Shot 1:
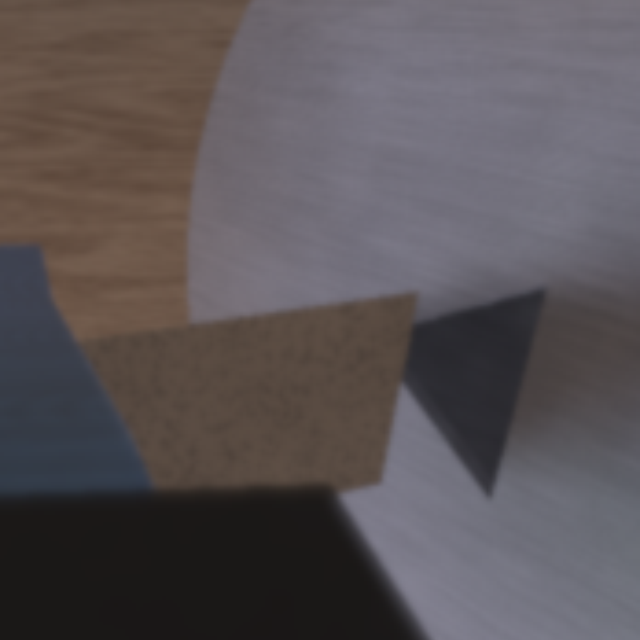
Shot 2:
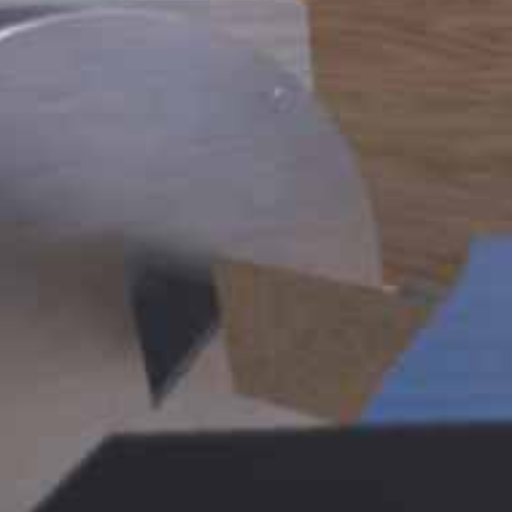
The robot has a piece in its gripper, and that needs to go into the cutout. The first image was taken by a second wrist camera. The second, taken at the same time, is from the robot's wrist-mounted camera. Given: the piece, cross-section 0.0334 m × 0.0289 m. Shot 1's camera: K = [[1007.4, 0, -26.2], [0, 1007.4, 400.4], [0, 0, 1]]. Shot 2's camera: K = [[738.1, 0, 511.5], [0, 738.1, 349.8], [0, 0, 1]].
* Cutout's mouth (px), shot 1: x=462, y=374
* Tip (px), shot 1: x=358, y=370
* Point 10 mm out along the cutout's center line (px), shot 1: x=417, y=381
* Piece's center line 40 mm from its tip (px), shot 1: x=160, y=406
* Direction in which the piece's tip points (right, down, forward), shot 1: [0.91, -0.15, 0.39]
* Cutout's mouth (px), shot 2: x=179, y=323
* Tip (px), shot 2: x=252, y=310
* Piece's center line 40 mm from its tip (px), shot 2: x=396, y=346
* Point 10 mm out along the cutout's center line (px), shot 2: x=211, y=333
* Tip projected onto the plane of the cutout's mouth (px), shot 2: x=214, y=300
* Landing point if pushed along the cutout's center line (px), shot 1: x=409, y=363

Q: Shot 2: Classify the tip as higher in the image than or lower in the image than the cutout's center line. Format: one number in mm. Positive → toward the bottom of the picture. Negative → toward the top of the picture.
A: -7

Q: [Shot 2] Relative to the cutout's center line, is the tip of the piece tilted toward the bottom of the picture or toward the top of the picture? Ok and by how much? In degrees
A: Down, 1.3 degrees

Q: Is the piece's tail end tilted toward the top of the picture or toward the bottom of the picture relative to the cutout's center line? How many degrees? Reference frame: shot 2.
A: Up, 1.3 degrees

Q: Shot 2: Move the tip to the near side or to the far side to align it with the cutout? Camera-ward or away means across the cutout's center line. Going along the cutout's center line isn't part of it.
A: Near side

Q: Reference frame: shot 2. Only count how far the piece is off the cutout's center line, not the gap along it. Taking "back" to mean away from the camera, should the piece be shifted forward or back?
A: forward
